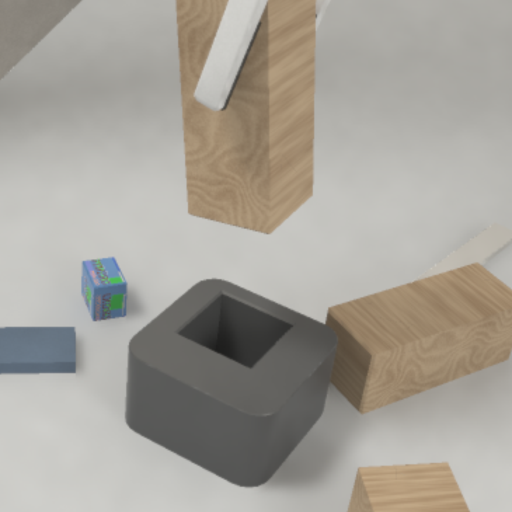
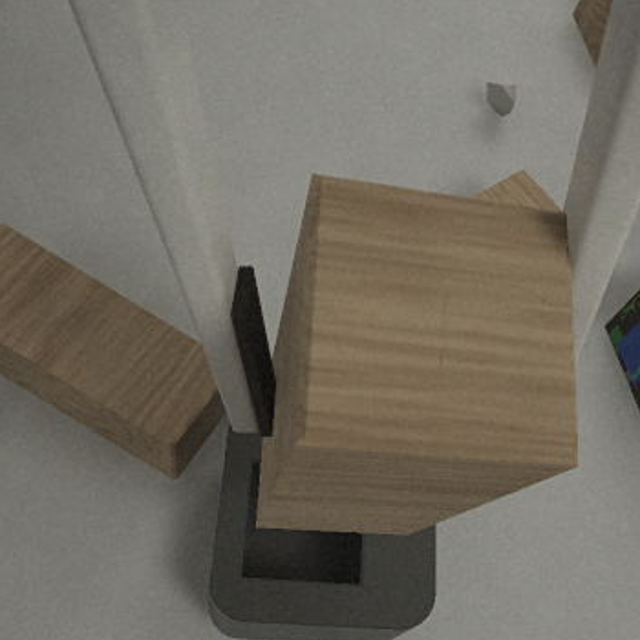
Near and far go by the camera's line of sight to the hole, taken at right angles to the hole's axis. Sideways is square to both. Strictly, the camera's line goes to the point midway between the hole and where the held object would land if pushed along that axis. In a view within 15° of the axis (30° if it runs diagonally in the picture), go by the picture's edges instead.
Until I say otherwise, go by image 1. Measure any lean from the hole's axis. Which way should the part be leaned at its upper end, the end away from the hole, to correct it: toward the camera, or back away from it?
Toward the camera

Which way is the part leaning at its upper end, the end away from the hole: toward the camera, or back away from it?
Back away from it

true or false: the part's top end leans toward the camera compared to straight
false

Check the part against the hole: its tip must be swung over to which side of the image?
Left

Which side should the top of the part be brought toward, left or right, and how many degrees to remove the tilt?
Right, 8°

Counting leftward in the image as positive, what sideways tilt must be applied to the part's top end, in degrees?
-8°
